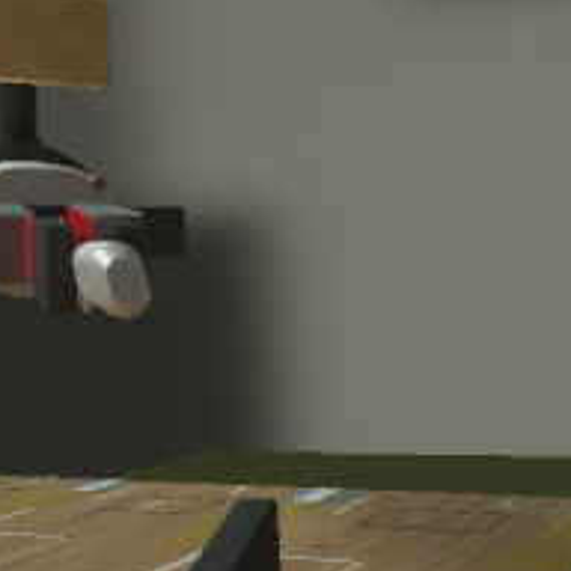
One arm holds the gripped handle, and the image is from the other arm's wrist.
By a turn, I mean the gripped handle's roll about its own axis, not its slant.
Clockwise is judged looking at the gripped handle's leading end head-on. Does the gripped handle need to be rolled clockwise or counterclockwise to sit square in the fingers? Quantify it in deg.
13° clockwise
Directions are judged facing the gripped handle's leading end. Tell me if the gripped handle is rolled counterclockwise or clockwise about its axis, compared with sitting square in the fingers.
counterclockwise
